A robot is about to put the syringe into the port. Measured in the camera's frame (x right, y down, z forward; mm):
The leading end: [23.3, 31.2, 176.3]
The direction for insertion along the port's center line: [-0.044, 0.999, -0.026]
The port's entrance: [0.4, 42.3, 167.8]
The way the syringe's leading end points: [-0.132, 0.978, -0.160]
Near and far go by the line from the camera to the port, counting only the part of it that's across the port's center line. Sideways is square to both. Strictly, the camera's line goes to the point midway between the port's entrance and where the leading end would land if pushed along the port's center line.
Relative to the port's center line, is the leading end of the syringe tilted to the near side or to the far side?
Near side
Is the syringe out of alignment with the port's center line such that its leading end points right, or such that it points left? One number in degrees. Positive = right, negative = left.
-4.5
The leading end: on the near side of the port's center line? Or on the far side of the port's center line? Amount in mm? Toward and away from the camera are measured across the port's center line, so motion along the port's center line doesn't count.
Far side, 9.8 mm
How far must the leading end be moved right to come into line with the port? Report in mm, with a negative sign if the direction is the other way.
-21.7
